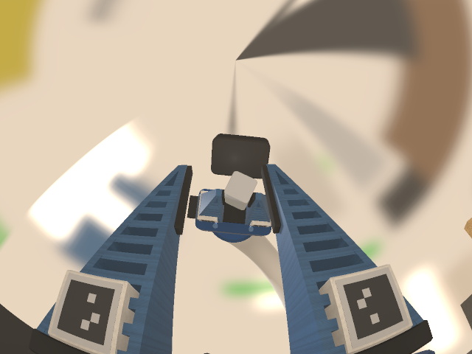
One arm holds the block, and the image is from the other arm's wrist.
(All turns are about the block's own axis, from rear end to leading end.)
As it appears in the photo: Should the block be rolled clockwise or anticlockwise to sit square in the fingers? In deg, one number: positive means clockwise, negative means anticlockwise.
-20.3

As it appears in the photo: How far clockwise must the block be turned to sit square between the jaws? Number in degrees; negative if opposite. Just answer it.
-20.3

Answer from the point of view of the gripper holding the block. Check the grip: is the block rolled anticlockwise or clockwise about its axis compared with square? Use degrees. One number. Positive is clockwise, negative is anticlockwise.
-20.3

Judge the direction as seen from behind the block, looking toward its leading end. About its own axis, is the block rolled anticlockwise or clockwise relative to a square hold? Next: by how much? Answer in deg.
anticlockwise, 20.3 degrees

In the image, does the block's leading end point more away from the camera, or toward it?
toward
